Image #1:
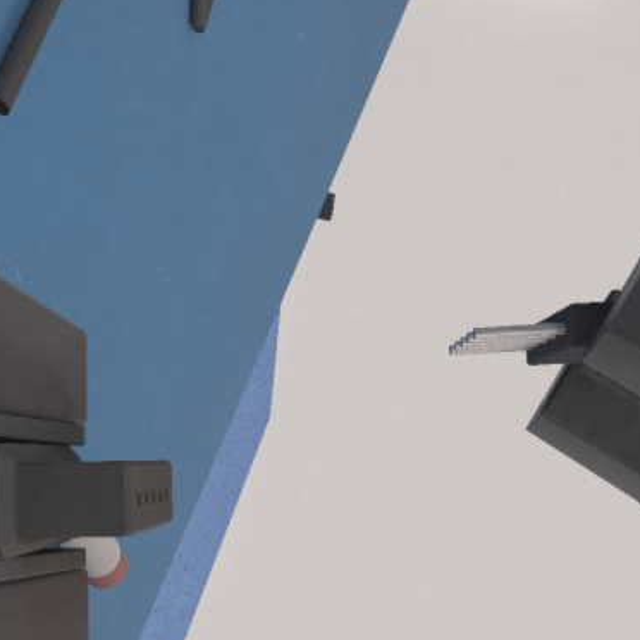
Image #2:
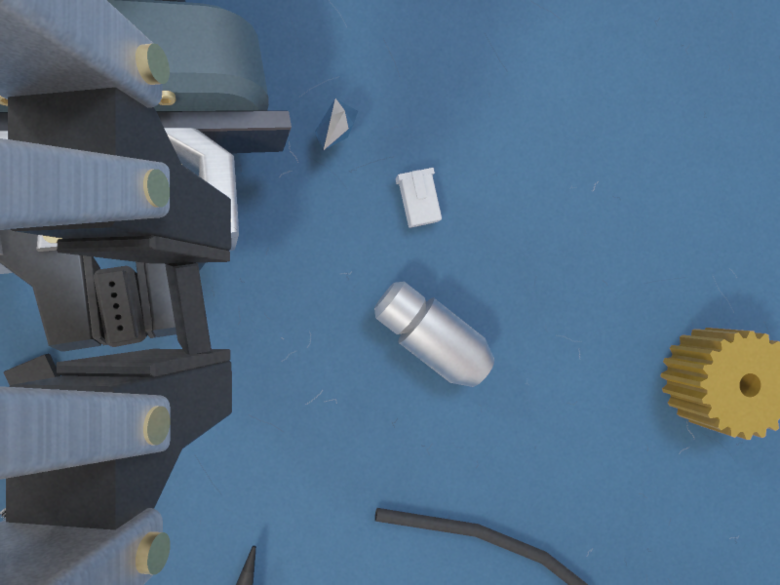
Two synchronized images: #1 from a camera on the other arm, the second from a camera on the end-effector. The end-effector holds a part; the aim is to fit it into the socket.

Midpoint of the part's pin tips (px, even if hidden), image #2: (177, 297)
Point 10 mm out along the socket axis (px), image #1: (269, 492)
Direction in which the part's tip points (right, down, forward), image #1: [-0.99, 0.08, -0.15]
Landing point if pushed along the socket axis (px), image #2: (176, 299)
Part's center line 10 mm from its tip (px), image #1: (570, 335)
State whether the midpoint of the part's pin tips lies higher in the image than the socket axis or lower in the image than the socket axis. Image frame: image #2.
Higher
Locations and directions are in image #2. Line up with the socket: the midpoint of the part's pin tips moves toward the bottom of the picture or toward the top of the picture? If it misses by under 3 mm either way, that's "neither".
neither
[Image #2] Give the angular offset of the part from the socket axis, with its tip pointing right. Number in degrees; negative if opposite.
-5
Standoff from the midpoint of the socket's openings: 27 mm
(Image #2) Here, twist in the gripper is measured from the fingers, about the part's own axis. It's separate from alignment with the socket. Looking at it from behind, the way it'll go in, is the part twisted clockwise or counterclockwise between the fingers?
counterclockwise
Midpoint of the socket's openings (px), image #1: (153, 494)
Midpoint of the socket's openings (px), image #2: (116, 306)
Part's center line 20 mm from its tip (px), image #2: (189, 307)
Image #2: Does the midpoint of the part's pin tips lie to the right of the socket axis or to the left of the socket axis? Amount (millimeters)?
Right, 13 mm
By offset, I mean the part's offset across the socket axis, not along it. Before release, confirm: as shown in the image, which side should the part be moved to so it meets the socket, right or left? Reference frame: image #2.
Left
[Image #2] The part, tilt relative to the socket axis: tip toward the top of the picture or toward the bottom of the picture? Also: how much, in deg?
Up, 6°
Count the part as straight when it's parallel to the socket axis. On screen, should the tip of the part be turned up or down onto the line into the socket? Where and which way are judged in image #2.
down
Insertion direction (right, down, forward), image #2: [-0.37, 0.03, 0.93]
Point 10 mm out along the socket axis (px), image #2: (111, 305)
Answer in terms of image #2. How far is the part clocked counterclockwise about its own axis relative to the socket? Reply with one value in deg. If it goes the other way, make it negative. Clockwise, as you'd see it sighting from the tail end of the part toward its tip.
-1
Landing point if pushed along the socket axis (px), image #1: (152, 346)
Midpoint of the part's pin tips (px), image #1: (461, 342)
